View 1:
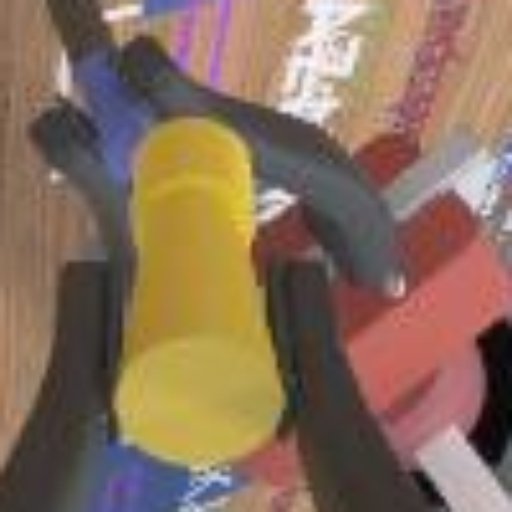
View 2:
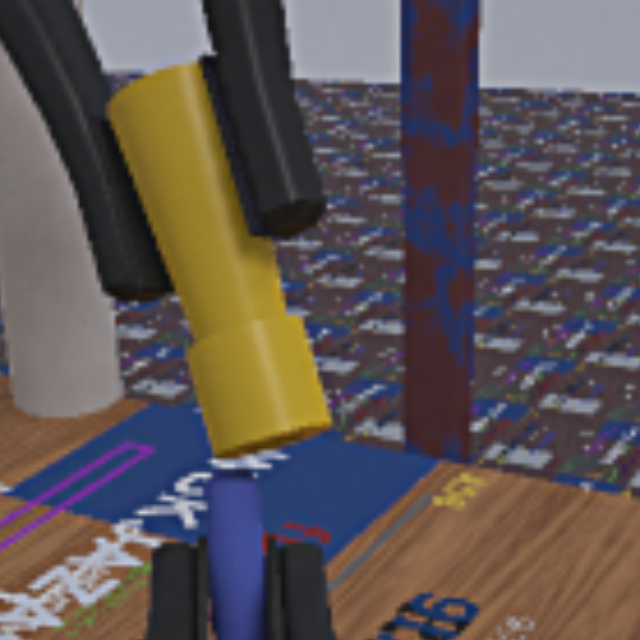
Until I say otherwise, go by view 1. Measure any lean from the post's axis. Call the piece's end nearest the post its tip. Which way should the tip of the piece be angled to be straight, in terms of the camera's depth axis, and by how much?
Away from the camera, 3°
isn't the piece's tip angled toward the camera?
yes
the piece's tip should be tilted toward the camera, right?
no
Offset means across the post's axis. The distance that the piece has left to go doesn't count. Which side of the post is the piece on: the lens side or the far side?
the far side
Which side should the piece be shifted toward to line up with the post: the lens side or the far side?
the lens side
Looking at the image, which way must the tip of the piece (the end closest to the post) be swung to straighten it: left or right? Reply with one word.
left
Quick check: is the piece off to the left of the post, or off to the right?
It's off to the right.
